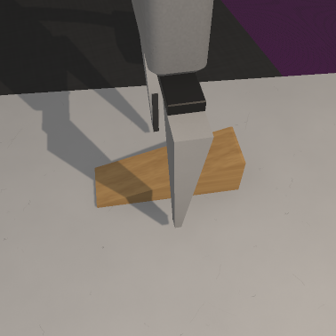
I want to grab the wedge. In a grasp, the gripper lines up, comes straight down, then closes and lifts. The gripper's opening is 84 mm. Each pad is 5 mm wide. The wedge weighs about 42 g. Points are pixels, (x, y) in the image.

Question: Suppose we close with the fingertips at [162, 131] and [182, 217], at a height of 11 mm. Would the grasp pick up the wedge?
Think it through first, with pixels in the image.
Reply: Way in: clear.
The fingers overlap it by 9 mm from their tips.
Width at the pads: 35 mm
Once gripped, the pads press on it head-on.
Weight: about 42 g
Center of mass: [184, 168], 11 mm horizontally from the middle of where it's gripped
The pads can hold that.
Answer: Yes
